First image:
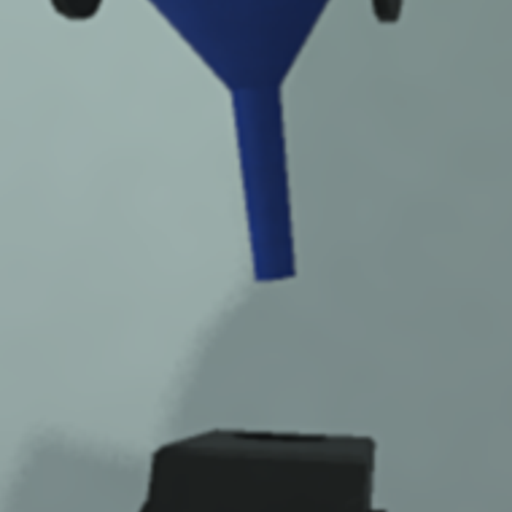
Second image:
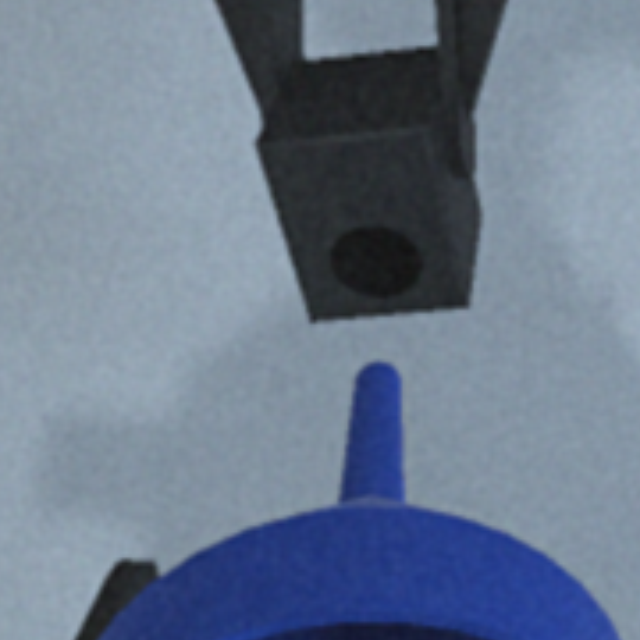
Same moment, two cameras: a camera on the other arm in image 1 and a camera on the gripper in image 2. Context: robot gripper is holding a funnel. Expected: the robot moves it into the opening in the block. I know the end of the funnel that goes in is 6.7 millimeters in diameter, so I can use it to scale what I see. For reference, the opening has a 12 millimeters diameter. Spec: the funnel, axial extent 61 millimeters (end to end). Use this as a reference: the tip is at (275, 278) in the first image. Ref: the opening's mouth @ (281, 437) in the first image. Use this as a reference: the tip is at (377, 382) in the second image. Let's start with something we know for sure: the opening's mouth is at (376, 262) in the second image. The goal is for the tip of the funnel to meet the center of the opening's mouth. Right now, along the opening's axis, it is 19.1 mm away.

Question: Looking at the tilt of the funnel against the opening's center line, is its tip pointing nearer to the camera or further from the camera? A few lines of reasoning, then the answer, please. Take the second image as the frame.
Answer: Tip at (377, 382)
30 mm back along its center line: (368, 562)
If it were straight, that would be at (324, 623)
The difference has a component of 56.2 px nearer to the camera
At about 7.04 px/mm, that's 56.2 / 7.04 = 8.0 mm
Its tail end leans asin(8.0 / 30) = 15° that way, so its tip points further from the camera
Final answer: further
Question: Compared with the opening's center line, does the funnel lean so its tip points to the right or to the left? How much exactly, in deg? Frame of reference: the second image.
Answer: 5° left
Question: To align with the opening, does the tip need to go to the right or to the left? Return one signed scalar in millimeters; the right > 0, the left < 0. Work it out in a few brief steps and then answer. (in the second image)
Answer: Tip at (377, 382), opening at (376, 262)
Gap along the axis ≈ 19.1 mm
Pushed straight in, it lands at (401, 272)
Its miss has a component of 27.1 px to the right
Scale that way ≈ 7.76 px/mm
Offset = 27.1 / 7.76 = 3.5 mm
Final answer: -3.5
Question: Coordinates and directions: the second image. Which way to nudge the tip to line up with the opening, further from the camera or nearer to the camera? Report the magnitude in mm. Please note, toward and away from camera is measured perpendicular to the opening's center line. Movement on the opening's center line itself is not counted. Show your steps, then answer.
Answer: The second image: tip at (377, 382), opening at (376, 262)
The first image: tip at (275, 278), opening at (281, 437)
Let g be the gap along the axis, d the offset away from the second image's camera, and s the offset to the right in the second image
s ≈ 3.5 mm
In the second image it looks 13.1 mm out along the axis: 0.66 g + 0.75 d - 0.01 s = 13.1
In the first image it looks 19.2 mm out along the axis: 1.0 g + 0.06 d + 0.03 s = 19.2
Solving: g = 19.1 mm, d = 0.7 mm
Final answer: 0.7 mm nearer
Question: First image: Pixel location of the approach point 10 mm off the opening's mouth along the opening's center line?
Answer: (289, 351)
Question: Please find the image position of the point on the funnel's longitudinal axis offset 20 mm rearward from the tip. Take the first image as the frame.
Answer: (259, 127)
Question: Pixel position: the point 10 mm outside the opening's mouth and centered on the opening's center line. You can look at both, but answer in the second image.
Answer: (362, 316)
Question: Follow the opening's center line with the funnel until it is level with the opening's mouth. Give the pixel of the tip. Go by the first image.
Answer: (259, 435)
